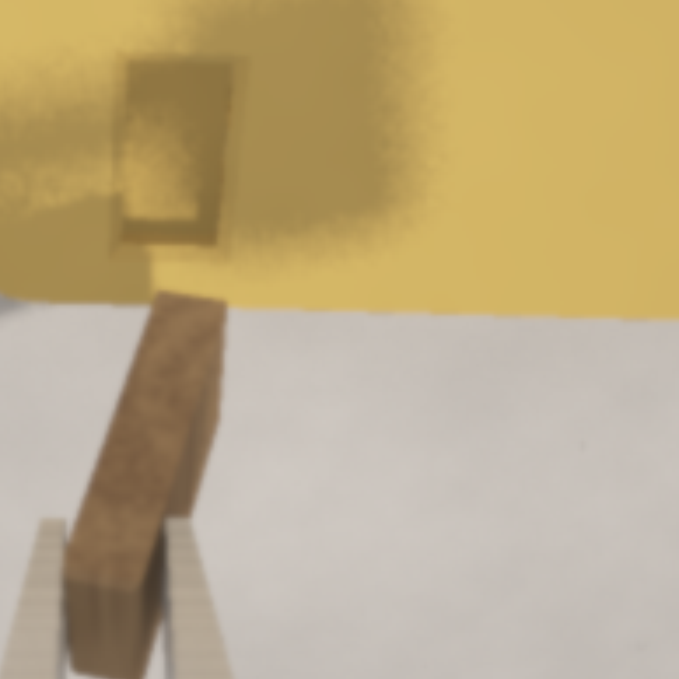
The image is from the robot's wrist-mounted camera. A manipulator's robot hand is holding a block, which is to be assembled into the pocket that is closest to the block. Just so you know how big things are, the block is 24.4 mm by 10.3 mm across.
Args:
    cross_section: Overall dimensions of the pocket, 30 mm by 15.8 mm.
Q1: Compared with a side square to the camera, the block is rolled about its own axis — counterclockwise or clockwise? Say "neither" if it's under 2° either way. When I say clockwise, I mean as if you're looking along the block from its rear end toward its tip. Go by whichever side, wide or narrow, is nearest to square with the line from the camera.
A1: counterclockwise
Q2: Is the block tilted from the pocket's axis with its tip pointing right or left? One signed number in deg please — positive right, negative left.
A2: 16
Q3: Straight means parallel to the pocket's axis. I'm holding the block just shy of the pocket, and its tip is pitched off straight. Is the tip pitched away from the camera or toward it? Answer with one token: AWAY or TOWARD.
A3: TOWARD
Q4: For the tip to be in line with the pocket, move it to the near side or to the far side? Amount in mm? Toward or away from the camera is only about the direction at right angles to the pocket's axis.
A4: 17 mm to the near side
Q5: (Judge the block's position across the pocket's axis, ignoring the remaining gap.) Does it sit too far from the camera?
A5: Yes.
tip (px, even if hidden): (191, 353)
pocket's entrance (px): (175, 164)
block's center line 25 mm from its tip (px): (151, 477)
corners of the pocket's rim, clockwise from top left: (128, 65), (235, 69), (217, 252), (121, 249)
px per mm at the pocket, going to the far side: 6.1
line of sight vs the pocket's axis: 26°
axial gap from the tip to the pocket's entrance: 27 mm
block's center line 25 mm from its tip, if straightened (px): (199, 458)
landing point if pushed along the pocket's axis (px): (185, 260)
